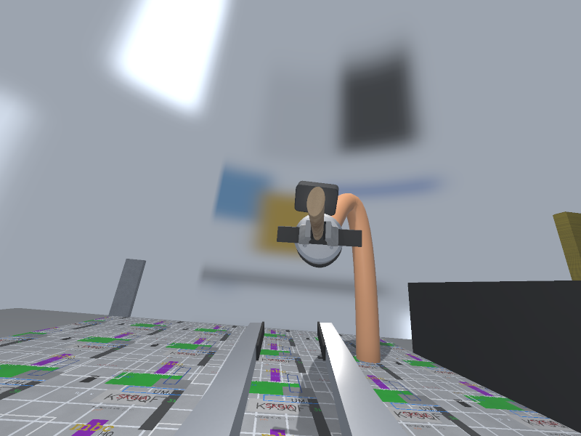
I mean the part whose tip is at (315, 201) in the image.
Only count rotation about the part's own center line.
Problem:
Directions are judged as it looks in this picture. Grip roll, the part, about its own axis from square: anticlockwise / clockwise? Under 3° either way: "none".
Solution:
clockwise
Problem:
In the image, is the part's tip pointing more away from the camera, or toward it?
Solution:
toward
